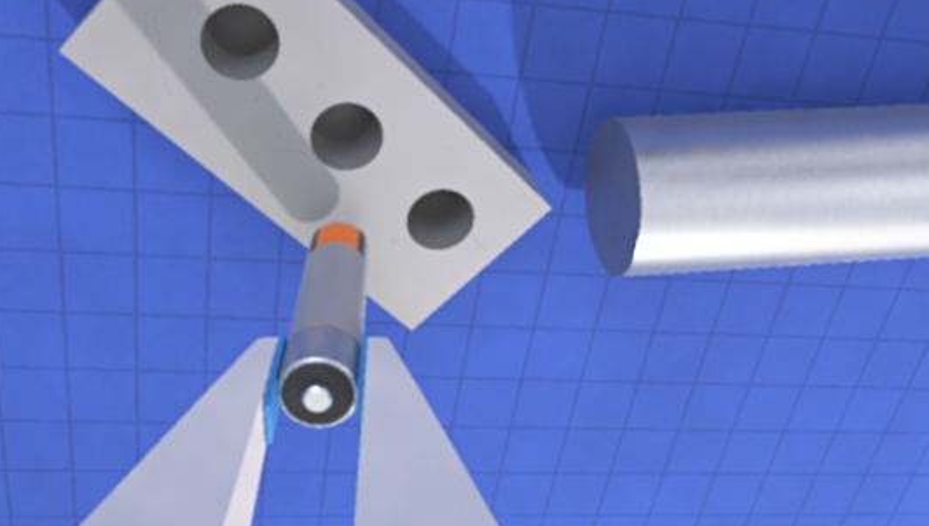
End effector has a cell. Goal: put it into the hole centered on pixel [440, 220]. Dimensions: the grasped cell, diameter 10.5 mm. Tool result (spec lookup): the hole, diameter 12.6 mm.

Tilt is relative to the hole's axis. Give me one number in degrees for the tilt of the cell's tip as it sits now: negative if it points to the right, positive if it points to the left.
-6°
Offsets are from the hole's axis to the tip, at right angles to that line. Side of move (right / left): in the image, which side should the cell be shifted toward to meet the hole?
Right
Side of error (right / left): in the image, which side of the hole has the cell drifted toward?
Left
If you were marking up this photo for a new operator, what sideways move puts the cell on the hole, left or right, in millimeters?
Right, 18.7 mm
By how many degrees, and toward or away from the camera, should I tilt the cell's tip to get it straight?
6 degrees, toward the camera.
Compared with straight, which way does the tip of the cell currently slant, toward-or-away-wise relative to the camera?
Away from the camera
